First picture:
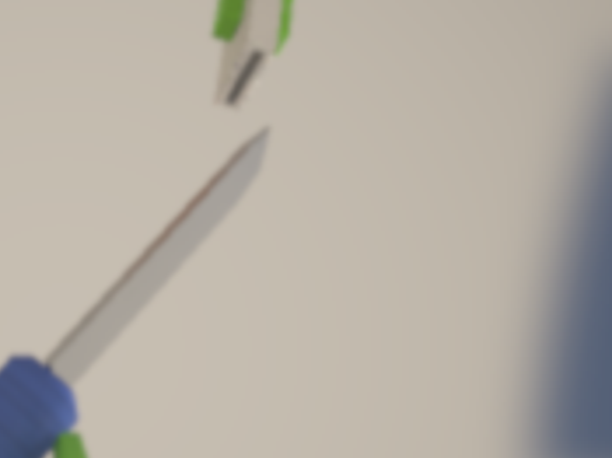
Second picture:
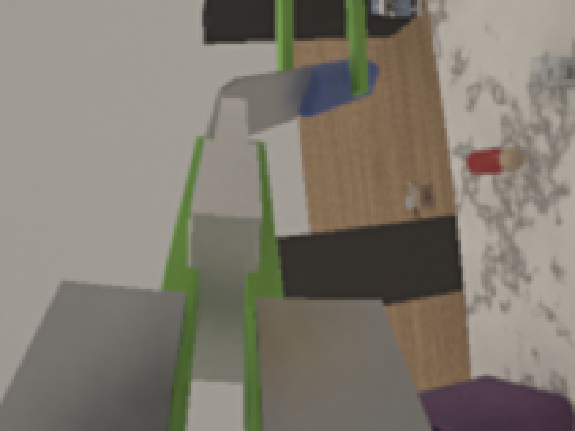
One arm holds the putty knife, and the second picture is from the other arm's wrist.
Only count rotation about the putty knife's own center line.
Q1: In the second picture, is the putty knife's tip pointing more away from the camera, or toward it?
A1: toward
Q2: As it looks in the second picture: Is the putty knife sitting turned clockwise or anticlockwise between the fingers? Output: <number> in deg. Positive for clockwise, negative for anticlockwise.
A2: 15
